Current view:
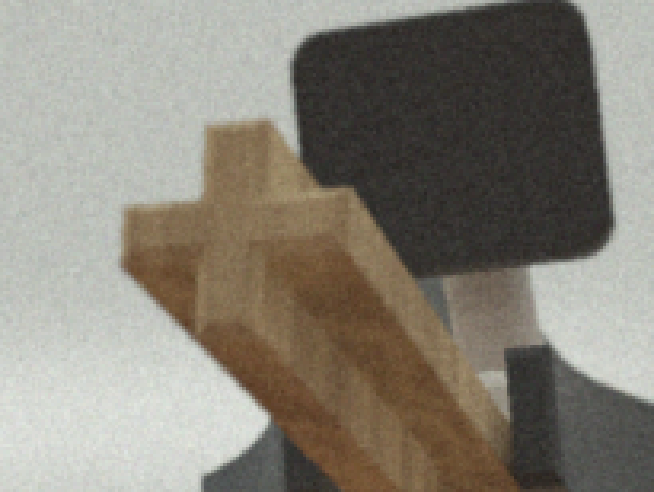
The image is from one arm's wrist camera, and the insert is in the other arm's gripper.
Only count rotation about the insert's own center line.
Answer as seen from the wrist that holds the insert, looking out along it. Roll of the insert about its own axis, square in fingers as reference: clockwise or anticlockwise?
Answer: Anticlockwise
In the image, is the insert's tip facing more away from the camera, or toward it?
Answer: Toward
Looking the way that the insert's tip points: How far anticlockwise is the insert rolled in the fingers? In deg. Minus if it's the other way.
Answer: 5
